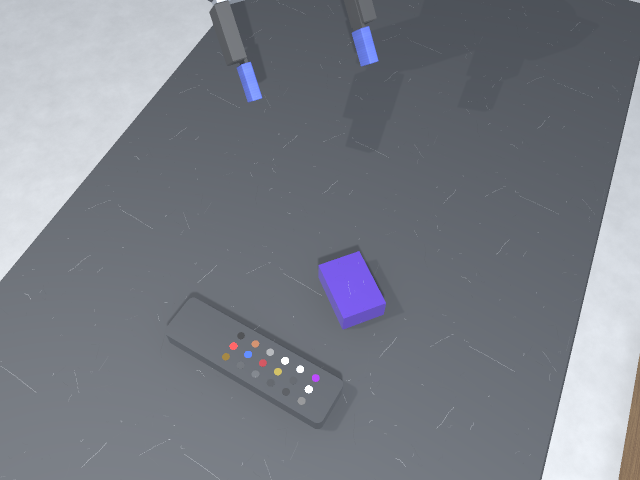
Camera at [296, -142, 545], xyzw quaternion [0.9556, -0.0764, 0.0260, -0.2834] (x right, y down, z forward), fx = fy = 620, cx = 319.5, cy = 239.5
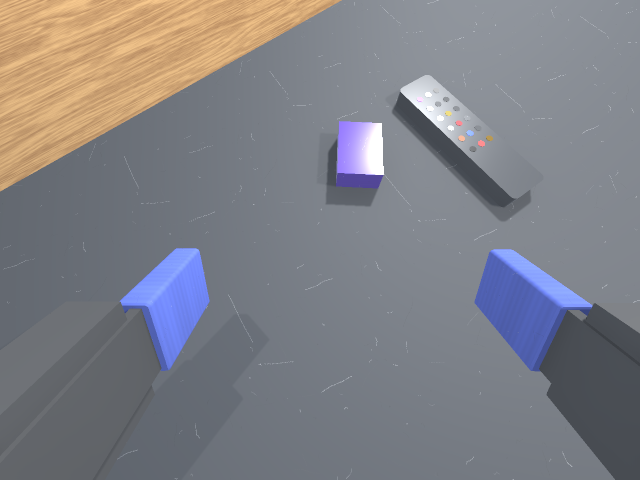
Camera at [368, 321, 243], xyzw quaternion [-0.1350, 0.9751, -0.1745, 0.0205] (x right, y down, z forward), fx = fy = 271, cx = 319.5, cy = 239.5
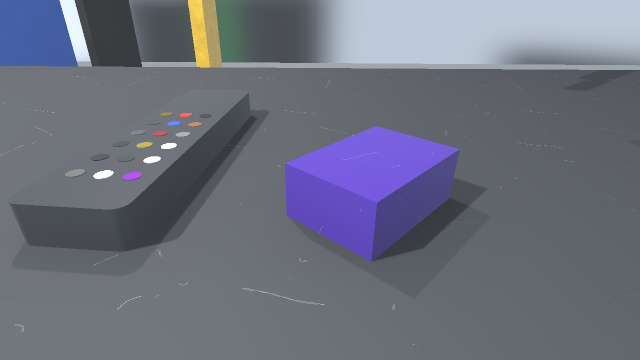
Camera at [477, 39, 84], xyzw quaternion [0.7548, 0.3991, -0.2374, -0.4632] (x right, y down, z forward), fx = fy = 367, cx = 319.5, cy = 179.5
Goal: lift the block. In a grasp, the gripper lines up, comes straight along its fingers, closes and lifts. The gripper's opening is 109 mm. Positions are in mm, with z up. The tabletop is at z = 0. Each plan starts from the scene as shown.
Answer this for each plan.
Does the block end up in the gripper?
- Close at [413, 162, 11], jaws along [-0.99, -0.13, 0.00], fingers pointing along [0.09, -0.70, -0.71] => No
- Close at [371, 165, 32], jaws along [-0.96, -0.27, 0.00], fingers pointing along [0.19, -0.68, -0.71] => No
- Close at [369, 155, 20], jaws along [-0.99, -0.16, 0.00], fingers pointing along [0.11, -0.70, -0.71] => Yes
